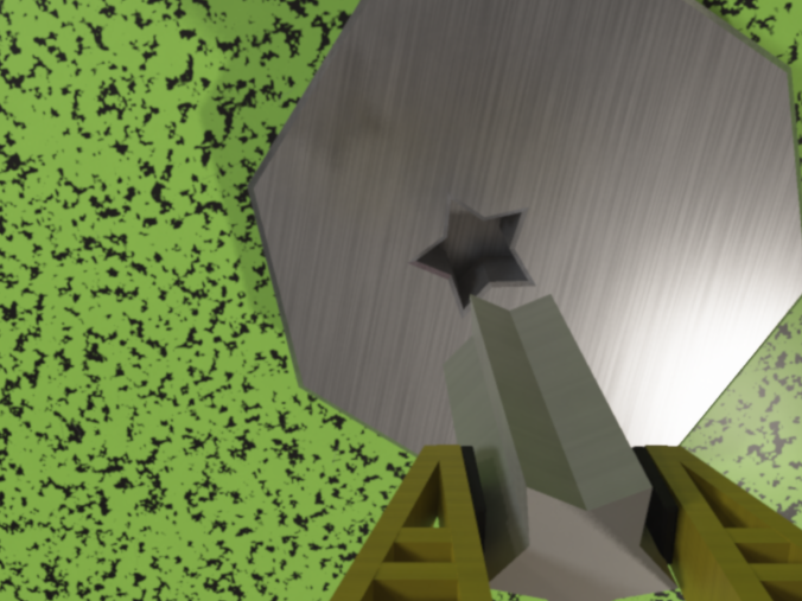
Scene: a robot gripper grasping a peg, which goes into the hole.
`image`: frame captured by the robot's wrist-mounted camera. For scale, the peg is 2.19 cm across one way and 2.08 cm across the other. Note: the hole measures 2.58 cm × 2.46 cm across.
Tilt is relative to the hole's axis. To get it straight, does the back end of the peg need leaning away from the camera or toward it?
Toward the camera

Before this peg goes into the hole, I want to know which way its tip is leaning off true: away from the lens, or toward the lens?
Toward the lens

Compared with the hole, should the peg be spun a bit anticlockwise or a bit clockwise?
clockwise

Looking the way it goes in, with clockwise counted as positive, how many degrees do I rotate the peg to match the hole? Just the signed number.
+10.3

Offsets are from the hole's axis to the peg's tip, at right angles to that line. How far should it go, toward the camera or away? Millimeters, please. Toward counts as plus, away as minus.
+1 mm

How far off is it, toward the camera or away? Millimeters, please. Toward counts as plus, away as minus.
-1 mm
